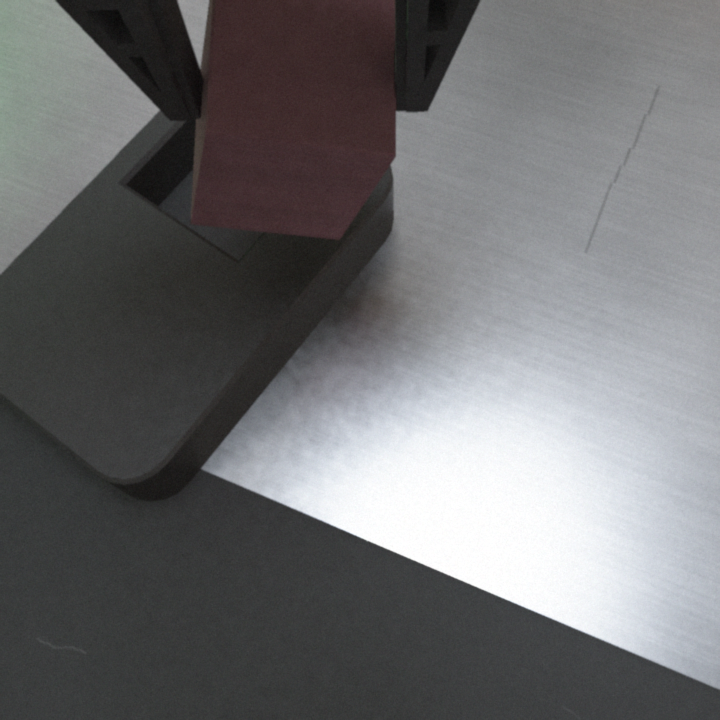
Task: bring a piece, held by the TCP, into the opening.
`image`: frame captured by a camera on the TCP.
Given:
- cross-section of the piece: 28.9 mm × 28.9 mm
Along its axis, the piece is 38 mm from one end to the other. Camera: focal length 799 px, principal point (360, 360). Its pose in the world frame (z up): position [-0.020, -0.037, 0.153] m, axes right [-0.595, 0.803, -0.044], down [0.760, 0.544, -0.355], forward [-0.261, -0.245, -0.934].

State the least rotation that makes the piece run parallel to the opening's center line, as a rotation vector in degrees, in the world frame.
[19, 4, 0]
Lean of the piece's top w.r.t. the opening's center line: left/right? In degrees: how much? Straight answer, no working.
Right, 14°
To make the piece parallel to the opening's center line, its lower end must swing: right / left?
Right
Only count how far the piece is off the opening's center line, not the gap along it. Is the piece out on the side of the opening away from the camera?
No
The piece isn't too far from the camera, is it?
No, it isn't.
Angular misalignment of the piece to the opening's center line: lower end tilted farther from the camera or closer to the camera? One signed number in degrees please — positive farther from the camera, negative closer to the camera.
14
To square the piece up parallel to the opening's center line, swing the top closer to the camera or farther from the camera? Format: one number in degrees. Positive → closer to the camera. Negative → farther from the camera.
-14
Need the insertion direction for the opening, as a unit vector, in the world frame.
[0.00, 0.00, -1.00]
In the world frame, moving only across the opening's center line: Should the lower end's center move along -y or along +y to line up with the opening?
-y
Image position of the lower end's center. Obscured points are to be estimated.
(268, 163)
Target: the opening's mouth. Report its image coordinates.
(227, 166)
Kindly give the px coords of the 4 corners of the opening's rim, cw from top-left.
(219, 82), (331, 150), (237, 258), (124, 182)
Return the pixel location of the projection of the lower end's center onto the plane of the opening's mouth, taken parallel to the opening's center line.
(282, 215)
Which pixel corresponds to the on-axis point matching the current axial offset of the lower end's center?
(208, 110)
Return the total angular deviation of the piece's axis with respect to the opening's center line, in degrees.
20°
